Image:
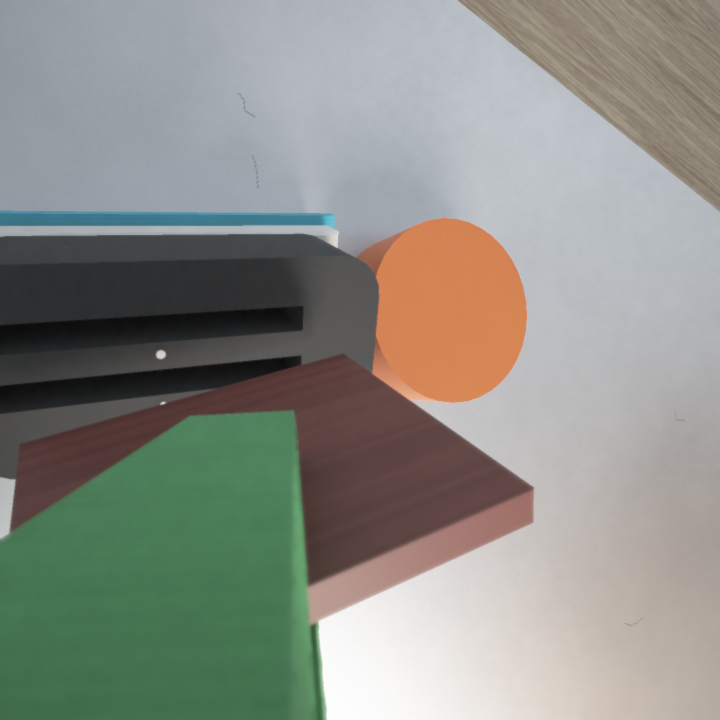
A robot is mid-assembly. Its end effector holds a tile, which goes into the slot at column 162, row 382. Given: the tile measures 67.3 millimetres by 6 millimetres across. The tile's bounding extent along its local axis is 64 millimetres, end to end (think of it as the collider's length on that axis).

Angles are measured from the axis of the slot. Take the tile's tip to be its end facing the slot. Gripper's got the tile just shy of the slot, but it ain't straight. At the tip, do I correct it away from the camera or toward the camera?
Toward
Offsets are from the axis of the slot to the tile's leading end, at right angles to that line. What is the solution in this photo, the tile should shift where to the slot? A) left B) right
A
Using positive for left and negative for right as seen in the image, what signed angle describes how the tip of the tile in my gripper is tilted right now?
2°
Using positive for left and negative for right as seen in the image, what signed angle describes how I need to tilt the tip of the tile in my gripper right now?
-2°
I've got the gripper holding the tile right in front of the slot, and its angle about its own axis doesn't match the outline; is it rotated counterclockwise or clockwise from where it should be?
It's rotated 10° counterclockwise from where it should be.
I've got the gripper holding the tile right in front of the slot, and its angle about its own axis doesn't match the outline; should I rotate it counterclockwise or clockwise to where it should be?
Rotate it 10° clockwise.
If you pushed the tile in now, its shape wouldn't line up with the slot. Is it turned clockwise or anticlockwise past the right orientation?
It's turned anticlockwise past it.
